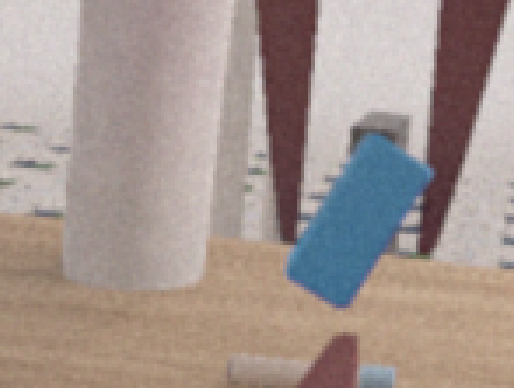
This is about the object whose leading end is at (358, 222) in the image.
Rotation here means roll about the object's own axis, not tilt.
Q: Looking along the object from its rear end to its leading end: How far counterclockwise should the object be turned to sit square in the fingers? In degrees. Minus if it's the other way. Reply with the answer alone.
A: -26.8
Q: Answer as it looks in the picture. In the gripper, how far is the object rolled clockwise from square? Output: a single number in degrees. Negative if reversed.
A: 26.8
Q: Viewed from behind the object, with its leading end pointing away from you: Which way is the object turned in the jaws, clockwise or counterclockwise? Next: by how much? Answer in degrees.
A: Counterclockwise, 26.8°
